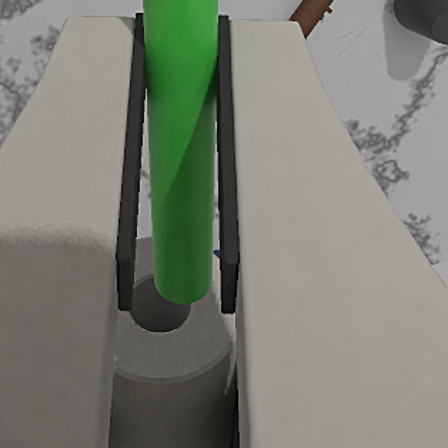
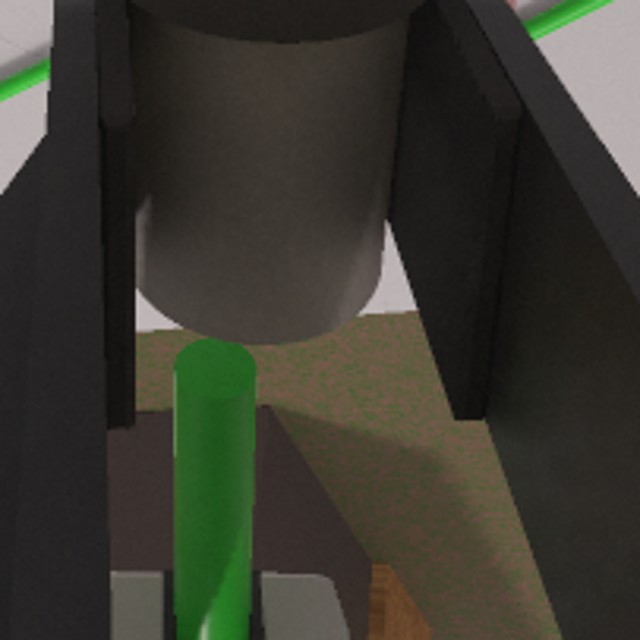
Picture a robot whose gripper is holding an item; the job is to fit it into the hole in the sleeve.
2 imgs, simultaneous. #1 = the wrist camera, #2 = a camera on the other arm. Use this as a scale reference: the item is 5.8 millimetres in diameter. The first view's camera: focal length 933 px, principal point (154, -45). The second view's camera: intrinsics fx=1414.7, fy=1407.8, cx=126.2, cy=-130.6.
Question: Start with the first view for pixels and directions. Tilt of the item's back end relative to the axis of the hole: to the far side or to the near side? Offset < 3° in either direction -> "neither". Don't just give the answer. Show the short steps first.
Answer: If it were straight, the item would be seen about 35° from end-on
It's seen about 35° from end-on
Its back end leans 35 - 35 = 0°
=> neither

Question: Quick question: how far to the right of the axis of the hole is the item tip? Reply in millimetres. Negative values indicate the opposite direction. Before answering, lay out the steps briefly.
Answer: Tip at (183, 277), hole at (159, 302)
Gap along the axis ≈ 8.1 mm
Pushed straight in, it lands at (181, 325)
Its miss has a component of 22.5 px right
Scale that way ≈ 9.5 px/mm
Offset = 22.5 / 9.5 = 2.4 mm
=> +2.4

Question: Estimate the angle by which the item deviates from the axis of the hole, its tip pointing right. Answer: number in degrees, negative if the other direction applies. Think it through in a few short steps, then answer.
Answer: Tip at (183, 277)
30 mm back along its center line: (180, 52)
If it were straight, that would be at (188, 49)
The difference has a component of 7.9 px left
At about 12.49 px/mm, that's 7.9 / 12.49 = 0.6 mm
Its back end leans asin(0.6 / 30) = 1° that way, so its tip points right
=> +1

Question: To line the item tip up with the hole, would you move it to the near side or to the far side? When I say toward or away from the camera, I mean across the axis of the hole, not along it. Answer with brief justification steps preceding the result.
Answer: The first view: tip at (183, 277), hole at (159, 302)
The second view: tip at (215, 368), hole at (251, 253)
Let g be the gap along the axis, d the offset away from the first view's camera, and s the offset to the right in the first view
s ≈ 2.4 mm
In the first view it looks 2.3 mm out along the axis: 0.56 g + 0.83 d - 0.02 s = 2.3
In the second view it looks 7.9 mm out along the axis: 0.75 g - 0.66 d + 0.06 s = 7.9
Solving: g = 8.1 mm, d = -2.6 mm
=> far side
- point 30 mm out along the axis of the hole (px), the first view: (159, 99)
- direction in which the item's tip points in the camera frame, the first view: [0.02, 0.80, 0.59]
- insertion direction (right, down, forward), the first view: [0.00, 0.81, 0.59]
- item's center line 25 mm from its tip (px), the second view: (212, 606)
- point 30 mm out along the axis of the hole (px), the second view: (235, 548)
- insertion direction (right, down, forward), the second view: [0.00, -0.89, -0.45]
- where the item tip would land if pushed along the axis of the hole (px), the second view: (218, 279)
